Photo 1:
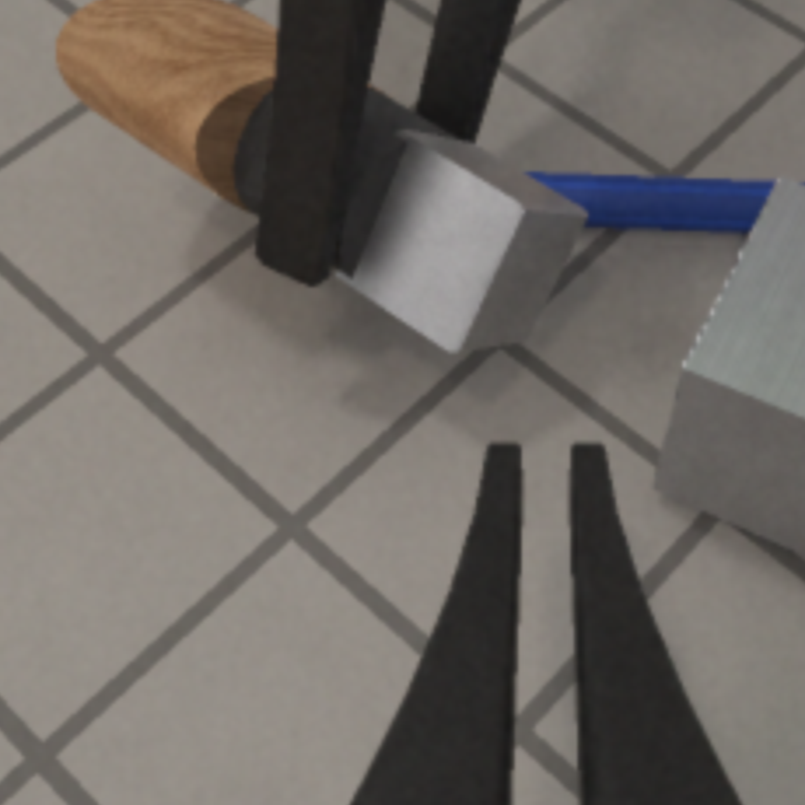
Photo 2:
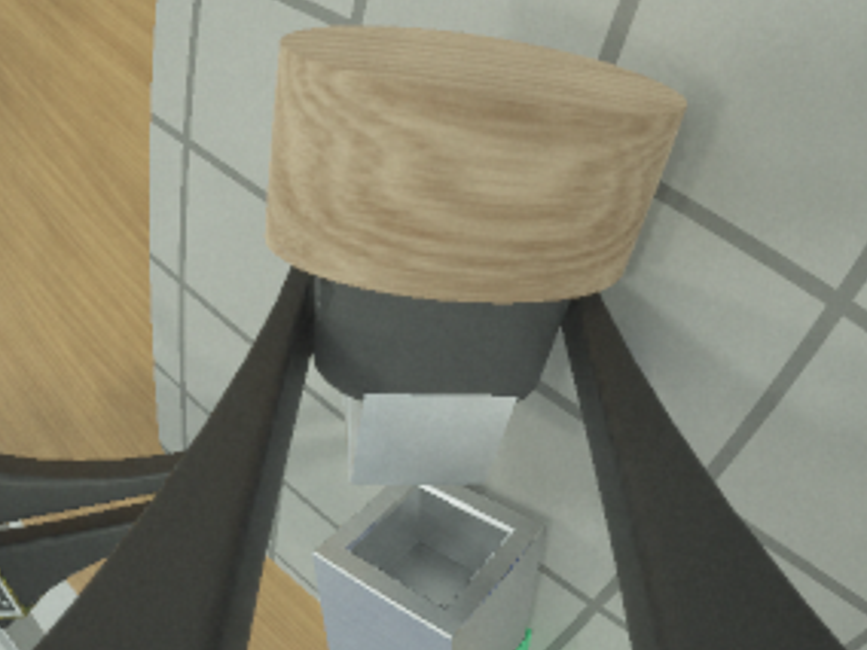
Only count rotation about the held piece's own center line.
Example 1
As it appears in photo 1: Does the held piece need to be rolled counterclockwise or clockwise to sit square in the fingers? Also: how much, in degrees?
Counterclockwise, 9 deg
